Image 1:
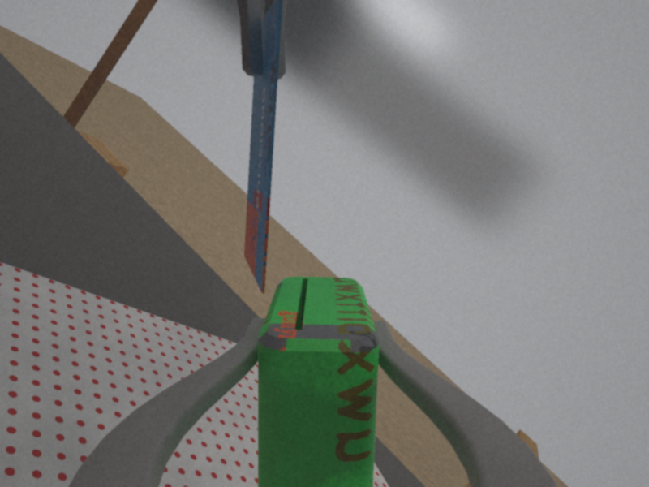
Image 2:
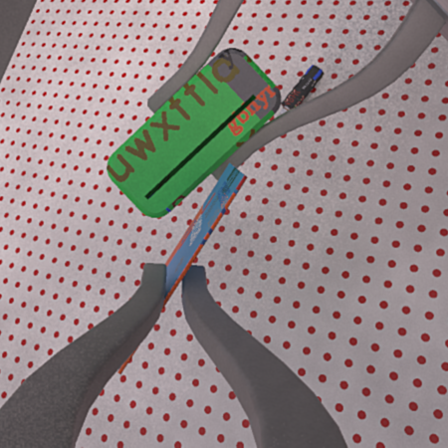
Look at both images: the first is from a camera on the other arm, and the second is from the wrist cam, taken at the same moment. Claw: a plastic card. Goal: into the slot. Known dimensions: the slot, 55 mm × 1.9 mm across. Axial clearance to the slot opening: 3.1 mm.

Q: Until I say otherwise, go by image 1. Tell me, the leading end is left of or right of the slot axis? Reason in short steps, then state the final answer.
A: Leading end at (252, 272), slot at (302, 299)
Gap along the axis ≈ 3.1 mm
Pushed straight in, it lands at (252, 281)
Its miss has a component of 49.6 px left
Scale that way ≈ 3.03 px/mm
Offset = 49.6 / 3.03 = 16.4 mm
=> Left
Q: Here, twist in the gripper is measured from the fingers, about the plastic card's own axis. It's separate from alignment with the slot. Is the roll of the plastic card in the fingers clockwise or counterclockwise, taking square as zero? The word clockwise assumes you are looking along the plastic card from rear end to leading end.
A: Clockwise
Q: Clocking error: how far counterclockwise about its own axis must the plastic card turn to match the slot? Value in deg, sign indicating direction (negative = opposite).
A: -14
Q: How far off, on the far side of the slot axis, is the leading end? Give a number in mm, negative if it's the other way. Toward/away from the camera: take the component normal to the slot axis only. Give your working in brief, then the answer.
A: Leading end at (252, 272), slot at (302, 299)
Gap along the axis ≈ 3.1 mm
Pushed straight in, it lands at (252, 281)
Its miss has a component of 18.7 px farther from the camera
Scale that way ≈ 0.79 px/mm
Offset = 18.7 / 0.79 = 23.7 mm
=> 23.7
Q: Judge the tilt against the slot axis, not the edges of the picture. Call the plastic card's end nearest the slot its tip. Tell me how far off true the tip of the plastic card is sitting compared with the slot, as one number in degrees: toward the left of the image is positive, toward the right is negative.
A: 3°
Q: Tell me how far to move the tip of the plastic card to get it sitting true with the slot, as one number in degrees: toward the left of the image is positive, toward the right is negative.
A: -3°
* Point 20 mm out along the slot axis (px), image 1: (303, 235)
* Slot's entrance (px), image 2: (200, 147)
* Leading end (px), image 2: (190, 225)
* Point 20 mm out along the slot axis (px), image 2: (202, 150)
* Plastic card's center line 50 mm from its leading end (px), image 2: (186, 248)
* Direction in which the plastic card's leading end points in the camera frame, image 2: [0.06, -0.01, 1.00]
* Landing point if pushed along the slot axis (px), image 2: (190, 224)
